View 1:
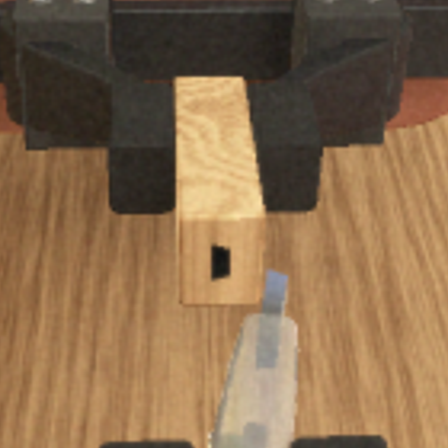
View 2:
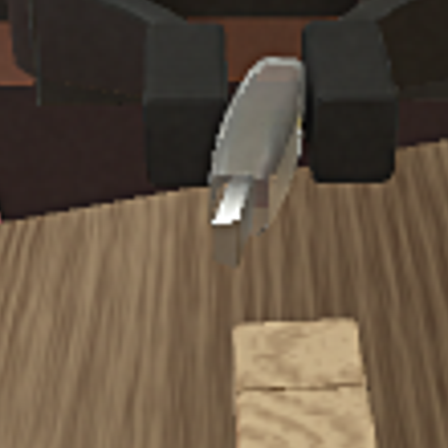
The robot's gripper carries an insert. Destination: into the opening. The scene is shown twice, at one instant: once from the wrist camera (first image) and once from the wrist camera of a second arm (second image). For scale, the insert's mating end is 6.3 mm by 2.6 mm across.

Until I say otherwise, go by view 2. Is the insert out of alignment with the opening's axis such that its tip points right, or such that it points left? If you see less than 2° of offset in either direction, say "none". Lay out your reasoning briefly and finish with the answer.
Tip at (225,243)
30 mm back along its center line: (263,133)
If it were straight, that would be at (218,106)
The difference has a component of 42.7 px right
At about 7.89 px/mm, that's 42.7 / 7.89 = 5.4 mm
Its back end leans asin(5.4 / 30) = 10° that way, so its tip points left
So: Left
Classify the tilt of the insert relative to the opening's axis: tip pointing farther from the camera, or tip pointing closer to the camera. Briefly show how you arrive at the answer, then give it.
Tip at (225,243)
30 mm back along its center line: (263,133)
If it were straight, that would be at (218,106)
The difference has a component of 27.6 px farther from the camera
At about 6.95 px/mm, that's 27.6 / 6.95 = 4.0 mm
Its back end leans asin(4.0 / 30) = 8° that way, so its tip points closer to the camera
So: Closer
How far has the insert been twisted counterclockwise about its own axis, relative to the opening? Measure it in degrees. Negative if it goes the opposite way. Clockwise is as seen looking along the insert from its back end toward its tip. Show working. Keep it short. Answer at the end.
Across its tip, its midline runs from (213,242) to (237,244)
Matched to the opening, that would run from (213,243) to (237,244)
So it's rolled about 1° counterclockwise
So: 1
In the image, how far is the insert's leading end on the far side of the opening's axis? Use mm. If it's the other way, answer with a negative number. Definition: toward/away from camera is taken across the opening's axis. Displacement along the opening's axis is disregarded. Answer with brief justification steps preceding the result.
View 2: tip at (225,243), opening at (294,380)
View 1: tip at (277,287), opening at (220,262)
Let g be the gap along the axis, d the offset away from view 2's camera, and s the offset to the right in view 2
s ≈ -6.2 mm
In view 2 it looks 15.6 mm out along the axis: 0.66 g - 0.75 d - 0.03 s = 15.6
In view 1 it looks 3.9 mm out along the axis: 0.58 g + 0.81 d - 0.13 s = 3.9
Solving: g = 15.3 mm, d = -7.1 mm
So: -7.1
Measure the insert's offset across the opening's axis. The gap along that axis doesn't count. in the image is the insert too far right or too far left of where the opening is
too far left
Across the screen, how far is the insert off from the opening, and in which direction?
6.2 mm to the left
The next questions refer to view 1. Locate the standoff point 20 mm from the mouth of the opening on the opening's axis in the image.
(228,348)
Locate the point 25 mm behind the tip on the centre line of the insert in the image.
(254,431)
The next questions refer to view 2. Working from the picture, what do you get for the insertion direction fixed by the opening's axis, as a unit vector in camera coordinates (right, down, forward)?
[0.04, 0.65, -0.76]
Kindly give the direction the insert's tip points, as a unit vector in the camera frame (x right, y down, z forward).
[-0.15, 0.54, -0.83]
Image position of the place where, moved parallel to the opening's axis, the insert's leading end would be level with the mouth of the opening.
(230,332)
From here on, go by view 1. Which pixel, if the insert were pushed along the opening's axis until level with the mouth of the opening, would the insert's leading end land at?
(267,223)
